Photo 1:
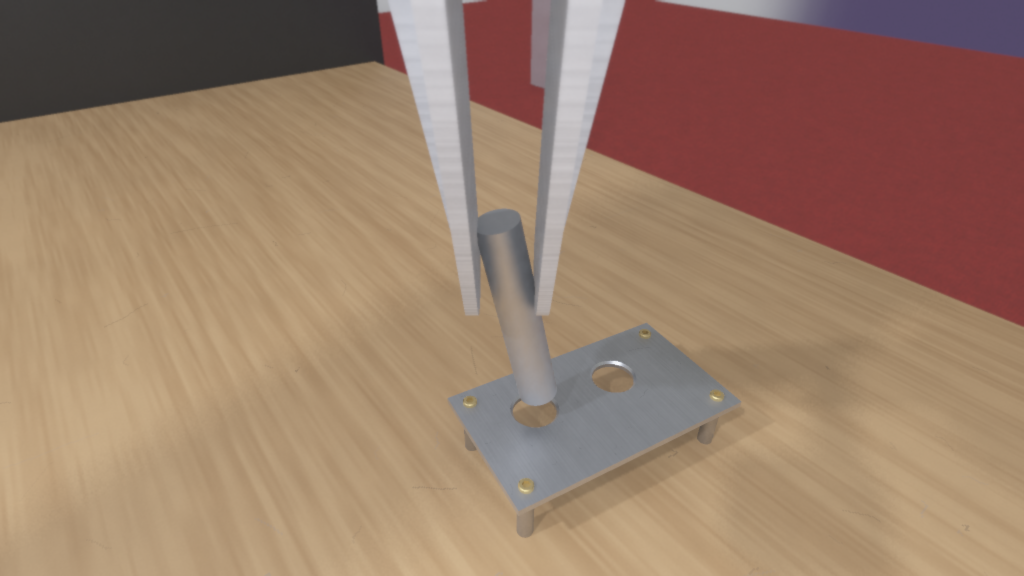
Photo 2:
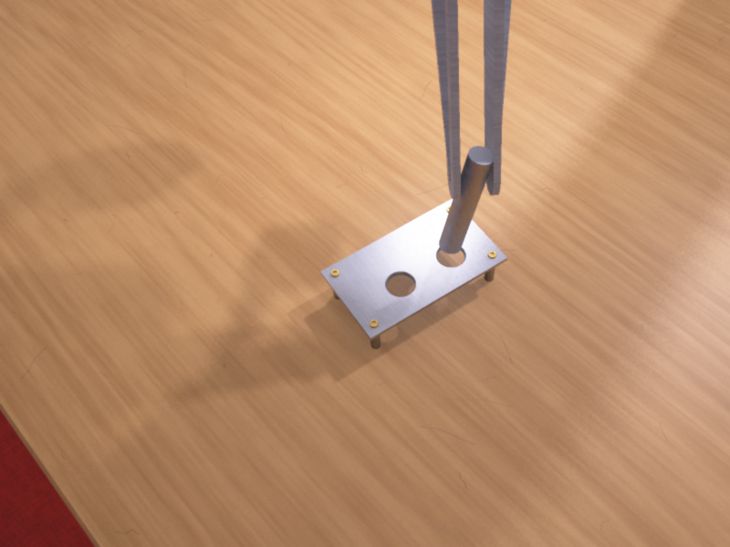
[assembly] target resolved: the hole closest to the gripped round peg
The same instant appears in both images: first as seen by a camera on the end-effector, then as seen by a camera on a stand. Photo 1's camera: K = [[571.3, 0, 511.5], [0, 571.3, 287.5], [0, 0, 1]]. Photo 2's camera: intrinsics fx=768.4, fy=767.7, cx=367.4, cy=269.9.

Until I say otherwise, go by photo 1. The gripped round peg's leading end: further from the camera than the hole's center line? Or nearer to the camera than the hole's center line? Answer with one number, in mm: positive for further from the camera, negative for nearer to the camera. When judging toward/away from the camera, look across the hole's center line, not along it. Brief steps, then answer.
Photo 1: bottom at (537, 390), hole at (534, 408)
Photo 2: bottom at (449, 244), hole at (450, 255)
Let g be the gap along the axis, d the offset away from photo 1's camera, and s the offset to the right in photo 1
s ≈ 0.8 mm
In photo 1 it looks 5.4 mm out along the axis: 0.69 g + 0.73 d = 5.4
In photo 2 it looks 5.1 mm out along the axis: 0.58 g - 0.81 d - 0.1 s = 5.1
Solving: g = 8.3 mm, d = -0.5 mm
Answer: -0.5
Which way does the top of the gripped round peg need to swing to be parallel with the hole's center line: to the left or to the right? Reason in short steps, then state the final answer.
Bottom at (537, 390)
50 mm back along its center line: (506, 259)
If it were straight, that would be at (543, 251)
The difference has a component of 36.9 px to the left
At about 3.88 px/mm, that's 36.9 / 3.88 = 9.5 mm
Its top leans asin(9.5 / 50) = 11° that way, so its bottom points to the right
Answer: Right
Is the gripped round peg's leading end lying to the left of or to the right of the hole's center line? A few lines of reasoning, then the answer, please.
Bottom at (537, 390), hole at (534, 408)
Gap along the axis ≈ 8.4 mm
Pushed straight in, it lands at (537, 409)
Its miss has a component of 2.5 px to the right
Scale that way ≈ 3.16 px/mm
Offset = 2.5 / 3.16 = 0.8 mm
Answer: Right
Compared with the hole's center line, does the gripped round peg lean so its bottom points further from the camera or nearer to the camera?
Further
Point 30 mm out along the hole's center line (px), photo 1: (537, 335)
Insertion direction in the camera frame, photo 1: [0.00, 0.82, 0.57]
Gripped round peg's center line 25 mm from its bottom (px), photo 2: (461, 211)
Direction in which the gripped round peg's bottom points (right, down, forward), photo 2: [-0.14, 0.61, 0.78]
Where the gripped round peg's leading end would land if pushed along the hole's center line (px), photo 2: (449, 254)
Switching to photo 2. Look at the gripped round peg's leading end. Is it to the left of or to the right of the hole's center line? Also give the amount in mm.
0.8 mm left
